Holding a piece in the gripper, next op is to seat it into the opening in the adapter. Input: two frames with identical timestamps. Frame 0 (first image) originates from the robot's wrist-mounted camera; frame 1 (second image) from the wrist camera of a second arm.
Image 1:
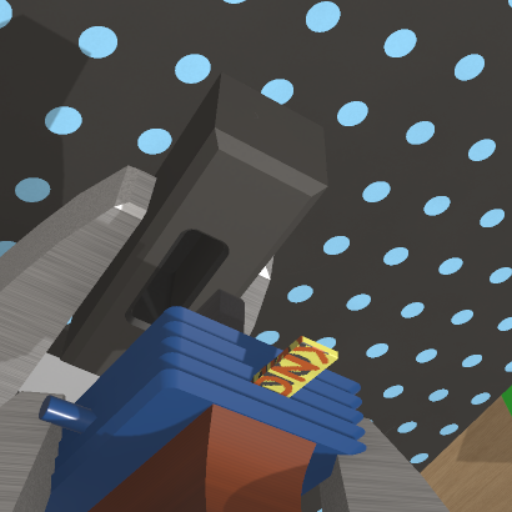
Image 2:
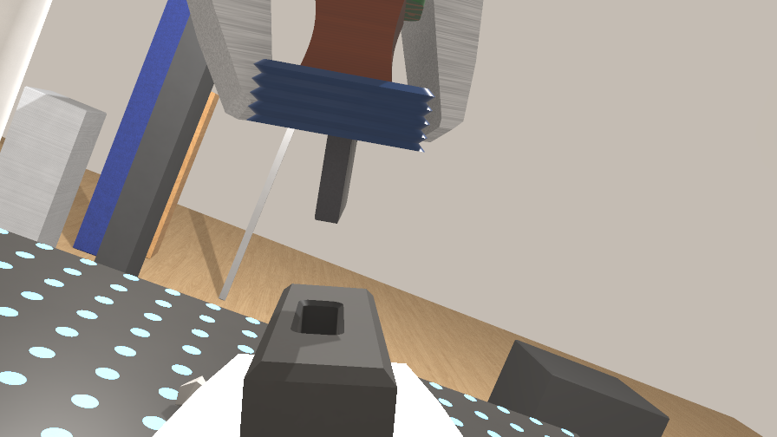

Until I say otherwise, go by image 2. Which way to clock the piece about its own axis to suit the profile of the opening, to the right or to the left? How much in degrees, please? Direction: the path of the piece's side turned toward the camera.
right, 4 deg
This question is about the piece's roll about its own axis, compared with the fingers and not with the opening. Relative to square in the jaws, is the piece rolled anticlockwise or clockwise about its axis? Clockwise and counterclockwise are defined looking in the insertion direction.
clockwise
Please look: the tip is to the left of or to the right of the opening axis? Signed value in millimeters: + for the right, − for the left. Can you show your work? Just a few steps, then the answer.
Tip at (331, 212), opening at (319, 315)
Gap along the axis ≈ 19.5 mm
Pushed straight in, it lands at (324, 304)
Its miss has a component of 3.7 px to the right
Scale that way ≈ 4.94 px/mm
Offset = 3.7 / 4.94 = 0.7 mm
=> 0.7
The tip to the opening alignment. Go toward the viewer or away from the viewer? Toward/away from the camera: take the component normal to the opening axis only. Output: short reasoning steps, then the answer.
Image 2: tip at (331, 212), opening at (319, 315)
Image 1: tip at (195, 328), opening at (175, 284)
Let g be the gap along the axis, d the offset away from image 2's camera, and s the offset to the right in image 2
s ≈ 0.8 mm
In image 2 it looks 21.3 mm out along the axis: 0.97 g + 0.24 d = 21.3
In image 1 it looks 6.4 mm out along the axis: 0.66 g - 0.7 d + 0.27 s = 6.4
Solving: g = 19.6 mm, d = 9.6 mm
=> toward
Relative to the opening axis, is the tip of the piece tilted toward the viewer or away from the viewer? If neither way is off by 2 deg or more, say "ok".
away
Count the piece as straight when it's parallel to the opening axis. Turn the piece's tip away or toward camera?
toward
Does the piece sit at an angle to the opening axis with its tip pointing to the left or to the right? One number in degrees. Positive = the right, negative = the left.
-5
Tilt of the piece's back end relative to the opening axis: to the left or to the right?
right
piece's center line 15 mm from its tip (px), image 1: (189, 409)
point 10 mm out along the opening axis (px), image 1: (170, 322)
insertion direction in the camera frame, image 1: [-0.02, -0.58, 0.82]
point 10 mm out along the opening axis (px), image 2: (323, 265)
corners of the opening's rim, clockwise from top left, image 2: (303, 300), (338, 302), (338, 334), (295, 331)
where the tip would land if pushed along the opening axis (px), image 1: (204, 251)
